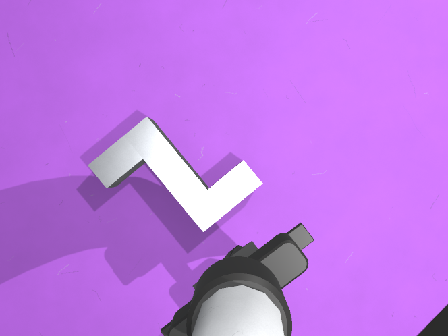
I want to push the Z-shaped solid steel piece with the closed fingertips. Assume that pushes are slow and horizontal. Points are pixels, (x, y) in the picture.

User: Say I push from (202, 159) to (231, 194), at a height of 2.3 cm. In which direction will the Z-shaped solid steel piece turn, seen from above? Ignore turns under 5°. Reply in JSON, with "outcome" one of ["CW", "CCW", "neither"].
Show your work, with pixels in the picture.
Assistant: In the picture, it goes mostly down.
The center of mass is at (177, 173).
The push's line passes right of the center of mass.
Pushing down, right of the center of mass, turns it clockwise.
Answer: {"outcome": "CW"}
